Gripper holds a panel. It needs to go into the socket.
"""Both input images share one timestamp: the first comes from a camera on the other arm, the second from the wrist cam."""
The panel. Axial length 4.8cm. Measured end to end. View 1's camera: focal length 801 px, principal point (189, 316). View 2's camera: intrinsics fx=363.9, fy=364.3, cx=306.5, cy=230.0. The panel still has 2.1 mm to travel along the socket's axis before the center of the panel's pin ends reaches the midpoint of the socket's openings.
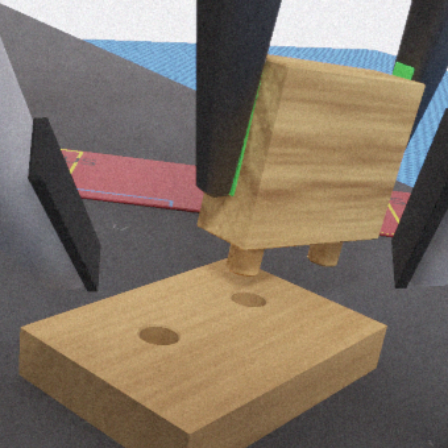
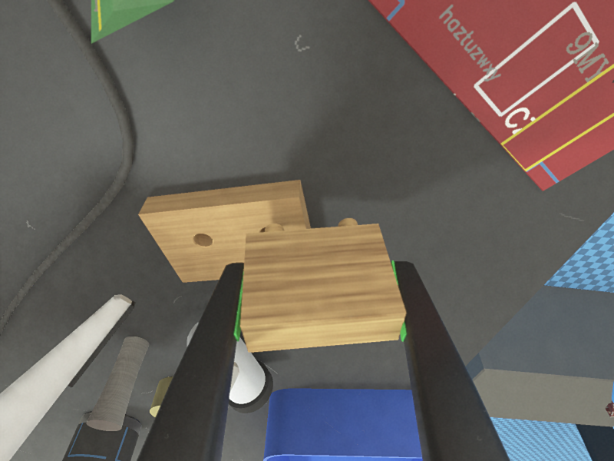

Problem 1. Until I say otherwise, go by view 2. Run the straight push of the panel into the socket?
Not yet. Tilt the panel's tail end 6° left, pivoting on its leading end. Roll it 8° counterclockwise, as seen from its tail end. Move the panel 30.0 mm left and 14.3 mm away from the camera. Then guide it straight in.

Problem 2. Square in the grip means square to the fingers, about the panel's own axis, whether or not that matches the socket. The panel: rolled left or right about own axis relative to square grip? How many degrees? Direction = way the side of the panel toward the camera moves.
0°
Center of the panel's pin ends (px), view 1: (283, 266)
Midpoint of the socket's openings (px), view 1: (206, 315)
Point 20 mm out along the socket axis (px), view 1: (219, 228)
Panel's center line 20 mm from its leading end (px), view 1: (304, 187)
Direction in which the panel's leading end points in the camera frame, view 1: [-0.20, 0.90, 0.38]
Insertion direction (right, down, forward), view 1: [-0.12, 0.89, 0.45]
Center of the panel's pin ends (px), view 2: (311, 226)
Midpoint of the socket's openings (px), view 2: (235, 237)
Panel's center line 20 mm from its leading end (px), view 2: (315, 265)
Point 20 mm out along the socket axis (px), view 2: (226, 274)
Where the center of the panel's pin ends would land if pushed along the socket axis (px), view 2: (311, 223)
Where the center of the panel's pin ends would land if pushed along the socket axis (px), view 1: (282, 274)

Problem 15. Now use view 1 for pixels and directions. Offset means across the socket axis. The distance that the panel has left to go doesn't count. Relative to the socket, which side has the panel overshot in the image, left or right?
Right

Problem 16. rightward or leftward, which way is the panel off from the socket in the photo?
rightward

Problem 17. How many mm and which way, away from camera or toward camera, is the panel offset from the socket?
29.5 mm away from the camera.

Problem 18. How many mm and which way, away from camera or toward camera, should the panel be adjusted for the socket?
29.5 mm toward the camera.
